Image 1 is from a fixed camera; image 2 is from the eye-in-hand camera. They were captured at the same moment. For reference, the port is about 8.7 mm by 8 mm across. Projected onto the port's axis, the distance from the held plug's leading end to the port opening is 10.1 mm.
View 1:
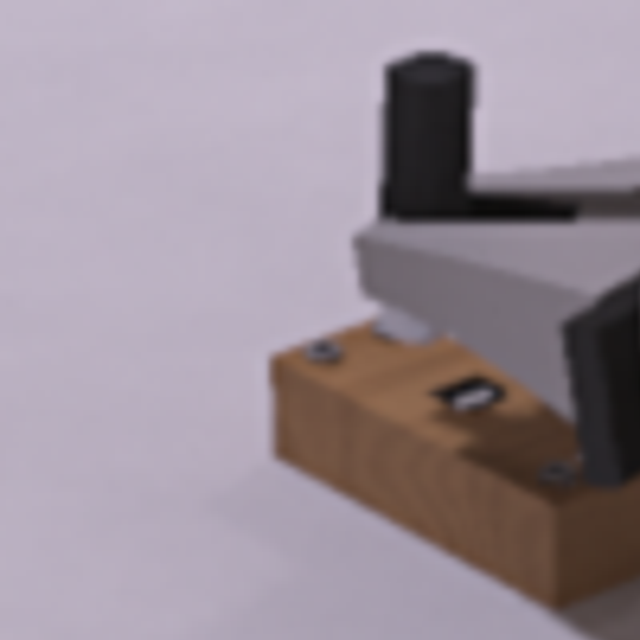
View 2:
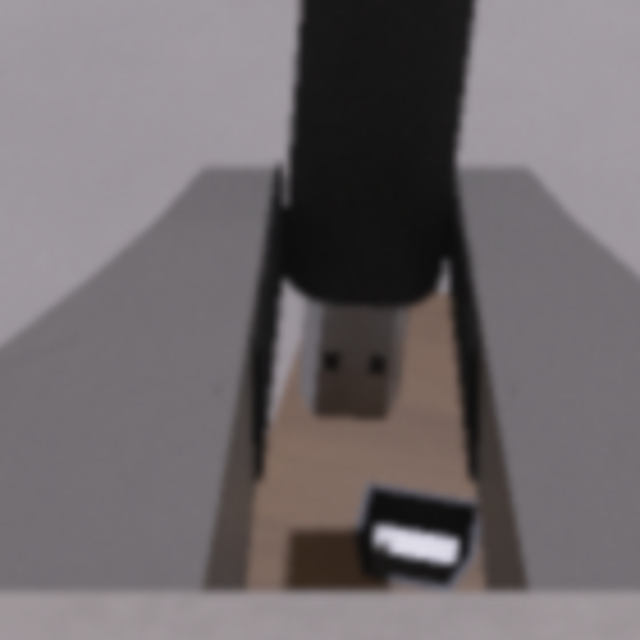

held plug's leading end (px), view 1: [418, 333]
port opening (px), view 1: [471, 393]
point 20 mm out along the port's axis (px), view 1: [471, 265]
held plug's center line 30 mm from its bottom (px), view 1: [427, 133]
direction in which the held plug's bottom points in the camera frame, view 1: [0.01, 0.91, 0.42]
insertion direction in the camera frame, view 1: [0.06, 0.89, 0.45]
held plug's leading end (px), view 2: [348, 386]
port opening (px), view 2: [415, 536]
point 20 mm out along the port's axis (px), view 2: [425, 332]
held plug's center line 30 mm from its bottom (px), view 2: [381, 60]
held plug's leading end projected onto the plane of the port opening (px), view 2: [346, 483]
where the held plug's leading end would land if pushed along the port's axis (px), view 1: [419, 397]
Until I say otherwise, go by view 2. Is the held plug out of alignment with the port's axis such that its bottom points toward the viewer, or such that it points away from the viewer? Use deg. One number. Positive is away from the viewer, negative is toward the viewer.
+0.4
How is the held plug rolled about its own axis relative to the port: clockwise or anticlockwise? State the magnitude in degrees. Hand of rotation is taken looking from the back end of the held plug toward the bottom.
anticlockwise, 11.1 deg
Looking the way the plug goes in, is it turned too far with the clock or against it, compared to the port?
Against it
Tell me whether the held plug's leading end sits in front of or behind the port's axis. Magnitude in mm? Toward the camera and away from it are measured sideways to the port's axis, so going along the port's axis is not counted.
behind, 5 mm
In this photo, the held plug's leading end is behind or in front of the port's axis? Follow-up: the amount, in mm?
behind, 5 mm
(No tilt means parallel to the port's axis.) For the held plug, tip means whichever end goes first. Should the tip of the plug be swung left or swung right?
It should be swung right.
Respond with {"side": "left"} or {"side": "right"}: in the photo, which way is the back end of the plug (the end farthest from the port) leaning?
{"side": "right"}
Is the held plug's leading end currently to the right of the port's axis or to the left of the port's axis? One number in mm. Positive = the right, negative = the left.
-6
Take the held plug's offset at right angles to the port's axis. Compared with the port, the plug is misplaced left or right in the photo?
Left
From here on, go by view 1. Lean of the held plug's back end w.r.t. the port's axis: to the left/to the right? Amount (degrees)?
right, 2.5 deg
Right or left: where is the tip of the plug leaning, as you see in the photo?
left
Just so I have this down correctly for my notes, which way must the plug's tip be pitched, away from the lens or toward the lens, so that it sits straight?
Away
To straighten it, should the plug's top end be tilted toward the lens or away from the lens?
Toward the lens, 2.3 degrees.
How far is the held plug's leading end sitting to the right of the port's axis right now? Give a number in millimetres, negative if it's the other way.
-7
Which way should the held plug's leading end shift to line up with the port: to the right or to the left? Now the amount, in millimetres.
right, 7 mm
